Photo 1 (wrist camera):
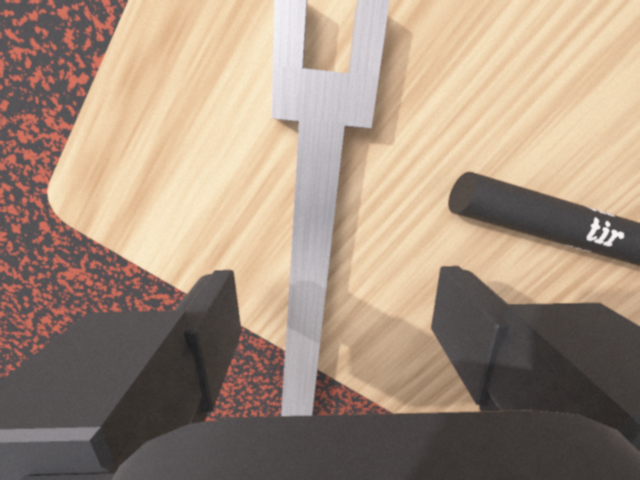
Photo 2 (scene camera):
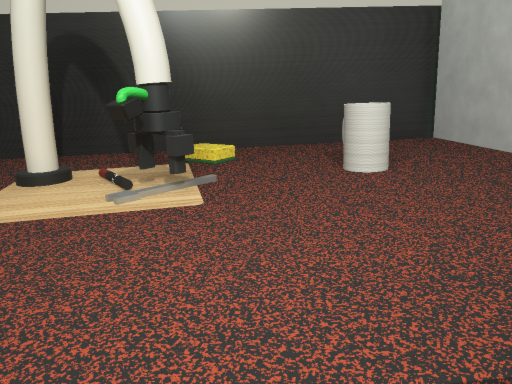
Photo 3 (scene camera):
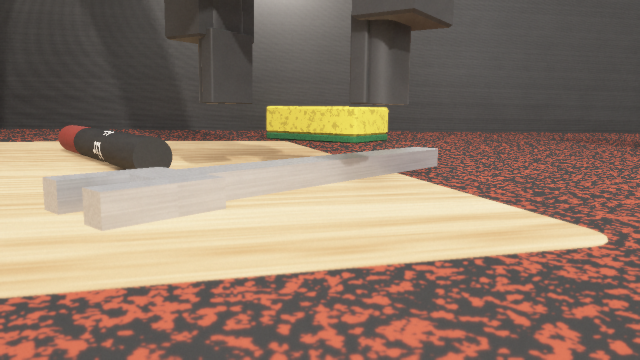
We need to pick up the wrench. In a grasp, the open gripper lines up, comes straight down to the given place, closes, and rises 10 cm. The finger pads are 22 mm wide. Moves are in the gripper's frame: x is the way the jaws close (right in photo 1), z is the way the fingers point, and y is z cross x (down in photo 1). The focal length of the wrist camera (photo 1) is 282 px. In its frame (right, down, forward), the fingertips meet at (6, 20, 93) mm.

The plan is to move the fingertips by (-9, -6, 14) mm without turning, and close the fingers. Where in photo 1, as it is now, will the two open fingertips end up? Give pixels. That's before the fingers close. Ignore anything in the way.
(222, 268) and (397, 265)

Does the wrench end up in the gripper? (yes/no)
no
